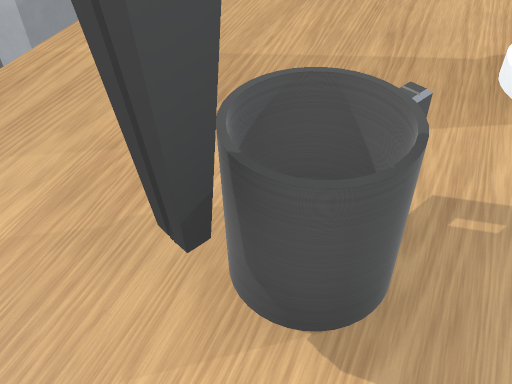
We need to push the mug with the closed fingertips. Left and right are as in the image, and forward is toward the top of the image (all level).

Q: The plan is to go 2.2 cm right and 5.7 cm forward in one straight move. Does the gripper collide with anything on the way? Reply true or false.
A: true
